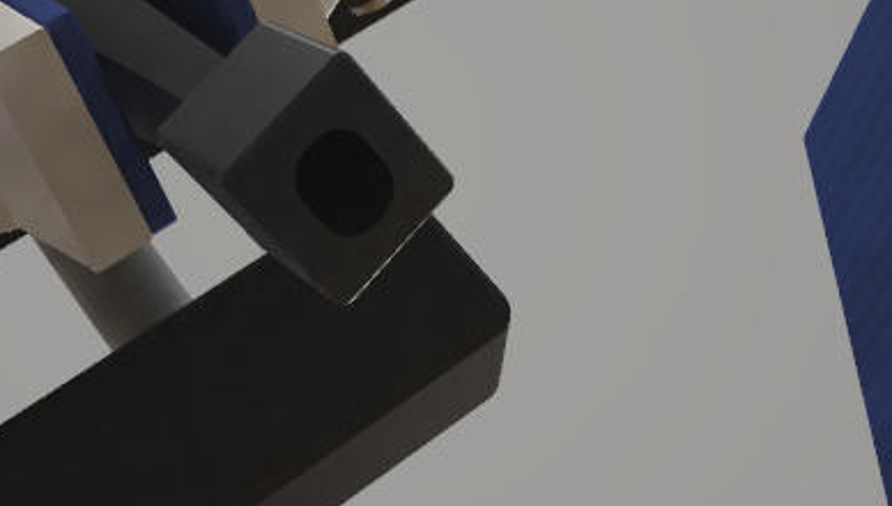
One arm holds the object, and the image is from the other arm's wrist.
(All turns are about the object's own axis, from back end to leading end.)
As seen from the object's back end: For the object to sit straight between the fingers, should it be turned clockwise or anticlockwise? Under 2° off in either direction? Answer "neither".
Anticlockwise
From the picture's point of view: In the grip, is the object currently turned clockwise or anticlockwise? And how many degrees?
Anticlockwise, 16.7°
